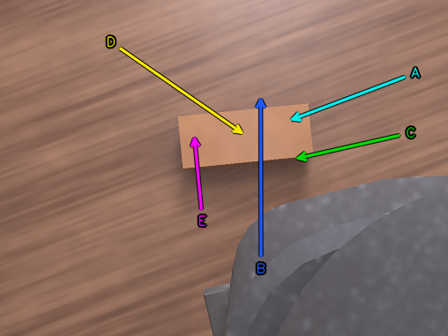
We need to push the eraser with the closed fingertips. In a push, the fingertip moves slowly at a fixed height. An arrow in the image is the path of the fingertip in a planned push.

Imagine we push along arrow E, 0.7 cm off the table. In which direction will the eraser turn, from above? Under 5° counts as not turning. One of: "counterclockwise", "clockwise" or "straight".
clockwise

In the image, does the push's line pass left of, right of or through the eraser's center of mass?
Left of it

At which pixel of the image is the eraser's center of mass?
[245, 137]

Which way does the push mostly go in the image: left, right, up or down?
up

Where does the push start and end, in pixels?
From [201, 208] to [194, 138]
